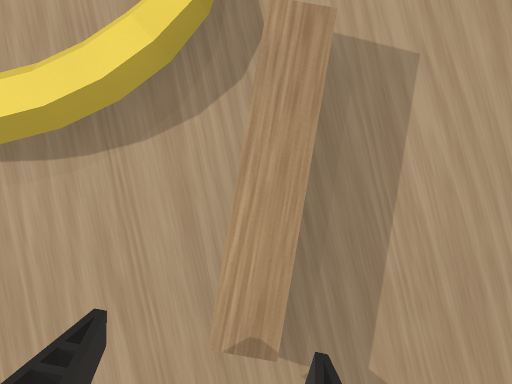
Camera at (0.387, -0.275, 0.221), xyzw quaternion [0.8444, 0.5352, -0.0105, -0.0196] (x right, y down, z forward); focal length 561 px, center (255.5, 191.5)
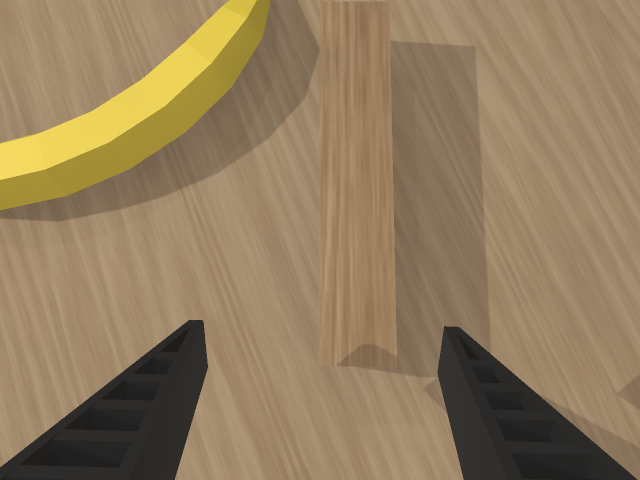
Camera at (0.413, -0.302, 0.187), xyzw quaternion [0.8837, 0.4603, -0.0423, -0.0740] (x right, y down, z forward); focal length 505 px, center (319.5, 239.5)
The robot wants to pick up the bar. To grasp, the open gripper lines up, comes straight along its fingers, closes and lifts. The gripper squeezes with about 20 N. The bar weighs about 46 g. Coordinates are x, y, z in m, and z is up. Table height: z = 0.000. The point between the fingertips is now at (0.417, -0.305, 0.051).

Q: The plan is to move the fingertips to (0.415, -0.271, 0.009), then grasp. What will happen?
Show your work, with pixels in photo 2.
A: Open fingertips: (310, 278) and (485, 282)
Their height above the table: 0.009 m
Way in: clear.
The fingers overlap it by 0.025 m from their tips.
Width at the pads: 0.029 m
Once gripped, the pads press on it head-on.
Weight: about 46 g
Center of mass: (353, 182)
The pads can hold that.
Answer: It's held firmly, and lifts cleanly.

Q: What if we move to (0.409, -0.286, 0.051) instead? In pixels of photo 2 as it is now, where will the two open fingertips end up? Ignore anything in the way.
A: (248, 276) and (478, 282)
